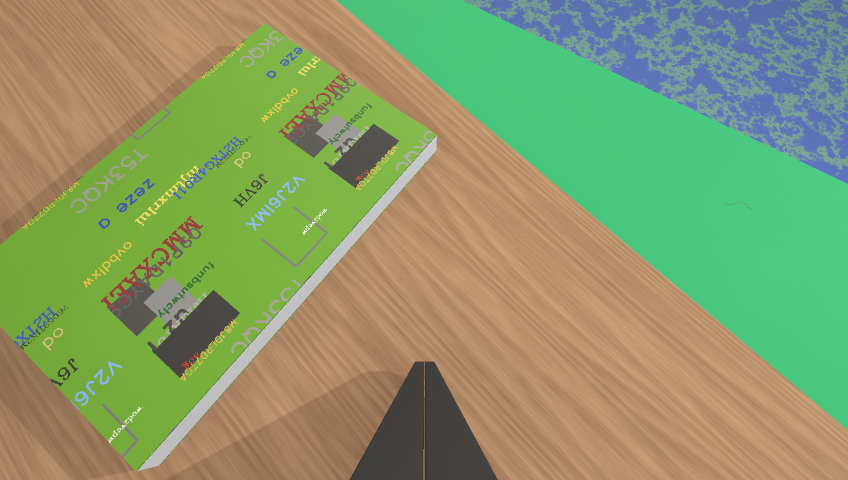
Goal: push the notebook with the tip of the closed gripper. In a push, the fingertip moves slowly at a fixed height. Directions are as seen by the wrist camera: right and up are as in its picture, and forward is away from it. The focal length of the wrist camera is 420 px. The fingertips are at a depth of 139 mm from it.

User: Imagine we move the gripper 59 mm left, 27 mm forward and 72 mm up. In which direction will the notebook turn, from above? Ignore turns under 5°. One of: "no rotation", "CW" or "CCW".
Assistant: CCW

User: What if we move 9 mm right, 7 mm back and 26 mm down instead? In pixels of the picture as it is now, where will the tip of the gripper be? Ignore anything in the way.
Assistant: (453, 460)
